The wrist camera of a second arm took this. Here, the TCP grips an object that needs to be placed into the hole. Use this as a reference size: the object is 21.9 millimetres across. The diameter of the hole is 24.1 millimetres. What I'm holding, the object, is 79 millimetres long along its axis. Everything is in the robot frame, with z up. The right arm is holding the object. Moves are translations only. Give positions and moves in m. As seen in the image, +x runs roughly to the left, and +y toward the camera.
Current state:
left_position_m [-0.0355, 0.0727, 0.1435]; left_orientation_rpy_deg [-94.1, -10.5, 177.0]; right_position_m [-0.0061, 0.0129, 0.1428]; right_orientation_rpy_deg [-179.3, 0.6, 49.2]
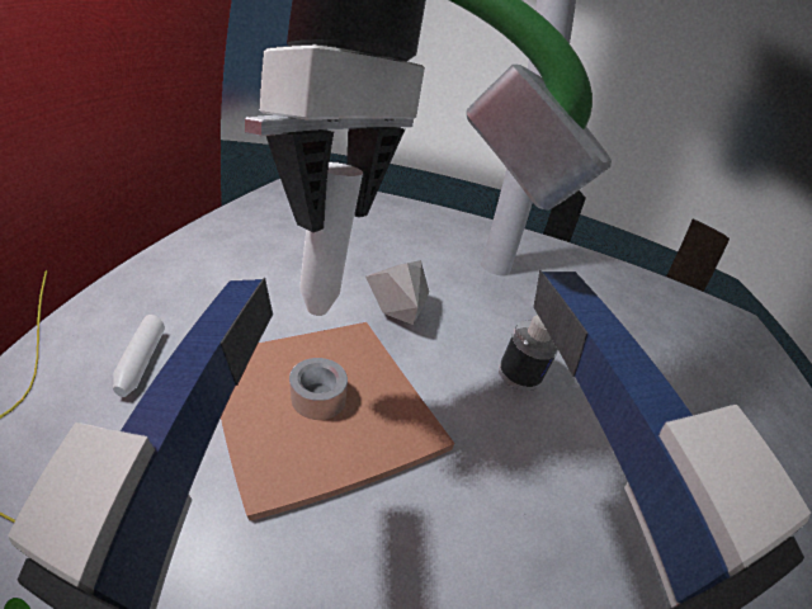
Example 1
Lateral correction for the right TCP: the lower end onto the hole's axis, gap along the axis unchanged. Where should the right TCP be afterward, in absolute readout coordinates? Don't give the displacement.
[-0.0070, 0.0085, 0.1428]
